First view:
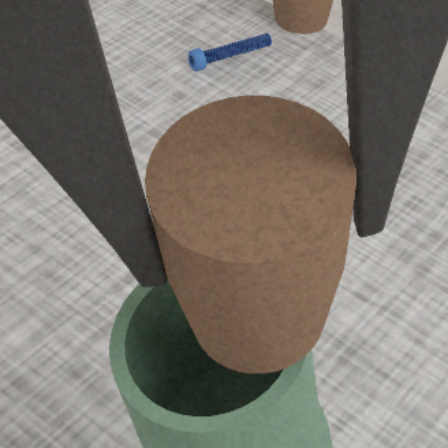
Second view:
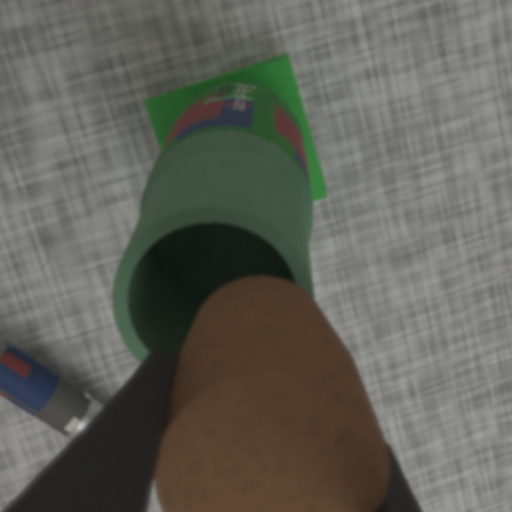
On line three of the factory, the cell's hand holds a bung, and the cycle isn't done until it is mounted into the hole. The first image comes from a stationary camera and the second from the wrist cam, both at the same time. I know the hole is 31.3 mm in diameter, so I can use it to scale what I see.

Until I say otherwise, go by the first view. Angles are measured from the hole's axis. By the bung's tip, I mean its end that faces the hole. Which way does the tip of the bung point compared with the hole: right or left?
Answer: Left
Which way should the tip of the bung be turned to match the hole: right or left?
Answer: Right
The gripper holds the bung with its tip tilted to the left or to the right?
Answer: The tip is tilted to the left.
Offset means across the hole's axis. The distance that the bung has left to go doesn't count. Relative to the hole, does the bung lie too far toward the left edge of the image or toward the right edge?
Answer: It lies too far toward the right edge.
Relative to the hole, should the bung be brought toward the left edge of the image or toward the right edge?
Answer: It should be brought toward the left edge.
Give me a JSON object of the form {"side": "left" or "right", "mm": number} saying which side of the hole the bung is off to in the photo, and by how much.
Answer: {"side": "right", "mm": 10}
